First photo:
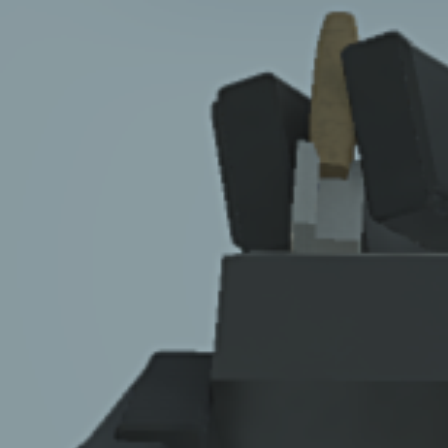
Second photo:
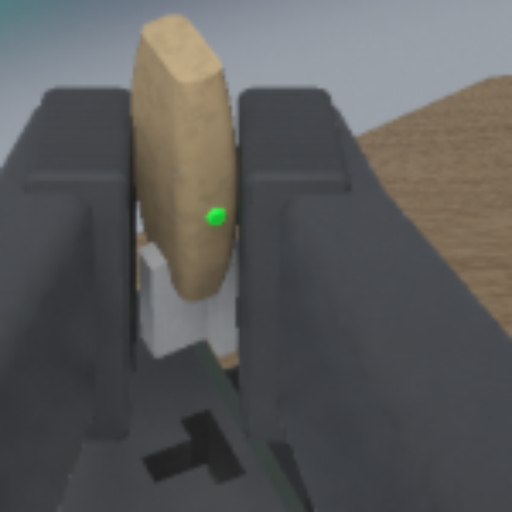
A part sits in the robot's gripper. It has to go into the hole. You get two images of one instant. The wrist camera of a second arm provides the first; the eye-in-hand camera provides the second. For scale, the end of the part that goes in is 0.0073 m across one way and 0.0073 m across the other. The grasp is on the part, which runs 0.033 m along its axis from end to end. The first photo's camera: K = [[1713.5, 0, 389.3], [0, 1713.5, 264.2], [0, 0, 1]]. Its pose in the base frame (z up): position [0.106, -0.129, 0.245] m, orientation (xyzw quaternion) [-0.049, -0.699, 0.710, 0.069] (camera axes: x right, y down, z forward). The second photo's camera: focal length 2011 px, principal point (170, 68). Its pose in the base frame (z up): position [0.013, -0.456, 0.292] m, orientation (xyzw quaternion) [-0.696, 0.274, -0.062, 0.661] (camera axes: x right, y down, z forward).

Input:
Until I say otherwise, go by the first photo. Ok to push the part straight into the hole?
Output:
No. Roll the part 3 deg clockwise, as seen from its tail end. Then slide it straight in.
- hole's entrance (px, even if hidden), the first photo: (319, 377)
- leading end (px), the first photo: (325, 246)
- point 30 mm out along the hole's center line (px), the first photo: (328, 157)
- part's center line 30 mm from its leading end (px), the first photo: (338, 50)
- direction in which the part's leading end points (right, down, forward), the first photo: [-0.02, 0.76, -0.64]
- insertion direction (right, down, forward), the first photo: [-0.01, 0.76, -0.64]
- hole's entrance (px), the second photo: (187, 455)
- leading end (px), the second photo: (187, 333)
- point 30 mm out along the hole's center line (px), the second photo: (189, 230)
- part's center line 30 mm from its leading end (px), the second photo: (182, 74)
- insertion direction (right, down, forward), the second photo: [0.00, 0.73, 0.69]
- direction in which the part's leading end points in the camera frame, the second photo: [0.02, 0.72, 0.69]
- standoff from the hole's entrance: 17 mm
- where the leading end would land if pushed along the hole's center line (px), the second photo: (186, 455)
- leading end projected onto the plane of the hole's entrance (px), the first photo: (320, 377)
